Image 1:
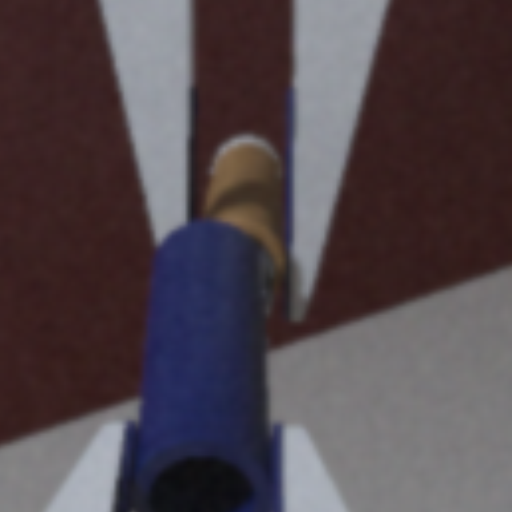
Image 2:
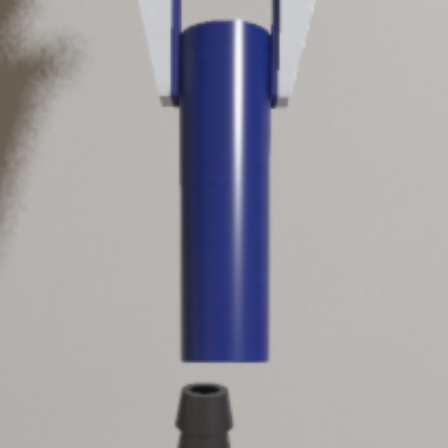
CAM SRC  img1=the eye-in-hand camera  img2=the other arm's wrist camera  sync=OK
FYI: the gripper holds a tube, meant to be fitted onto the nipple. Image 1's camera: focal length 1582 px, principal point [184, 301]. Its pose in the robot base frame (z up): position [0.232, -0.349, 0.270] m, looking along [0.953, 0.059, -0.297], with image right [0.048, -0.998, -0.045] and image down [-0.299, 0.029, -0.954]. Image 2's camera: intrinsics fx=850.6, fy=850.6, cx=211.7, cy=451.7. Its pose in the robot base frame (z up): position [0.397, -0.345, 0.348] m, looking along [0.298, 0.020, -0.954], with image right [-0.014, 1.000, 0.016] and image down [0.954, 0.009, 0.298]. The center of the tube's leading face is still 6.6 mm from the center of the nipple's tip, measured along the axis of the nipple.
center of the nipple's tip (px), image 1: [235, 305]
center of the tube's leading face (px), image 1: [208, 268]
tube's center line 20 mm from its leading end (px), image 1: [206, 348]
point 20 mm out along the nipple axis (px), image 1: [232, 342]
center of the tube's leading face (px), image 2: [224, 362]
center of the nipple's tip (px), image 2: [204, 389]
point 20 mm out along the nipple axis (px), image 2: [206, 270]
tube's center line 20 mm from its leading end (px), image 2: [224, 234]
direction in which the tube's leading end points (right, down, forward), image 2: [0.00, 0.99, 0.10]
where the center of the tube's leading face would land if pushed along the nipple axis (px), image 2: [224, 402]
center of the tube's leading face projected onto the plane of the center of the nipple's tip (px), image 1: [210, 258]
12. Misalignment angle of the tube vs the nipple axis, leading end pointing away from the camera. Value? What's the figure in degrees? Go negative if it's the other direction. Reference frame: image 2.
-16
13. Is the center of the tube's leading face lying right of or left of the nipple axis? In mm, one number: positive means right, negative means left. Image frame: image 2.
3
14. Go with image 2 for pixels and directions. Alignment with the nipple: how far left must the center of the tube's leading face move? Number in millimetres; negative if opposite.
3
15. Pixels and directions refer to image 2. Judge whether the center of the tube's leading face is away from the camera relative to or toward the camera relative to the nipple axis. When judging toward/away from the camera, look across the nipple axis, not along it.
toward
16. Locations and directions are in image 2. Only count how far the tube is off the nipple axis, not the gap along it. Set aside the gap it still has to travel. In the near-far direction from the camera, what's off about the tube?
It's too near the camera.
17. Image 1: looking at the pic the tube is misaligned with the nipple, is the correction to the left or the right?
to the right
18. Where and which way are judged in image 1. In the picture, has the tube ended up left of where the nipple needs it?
Yes
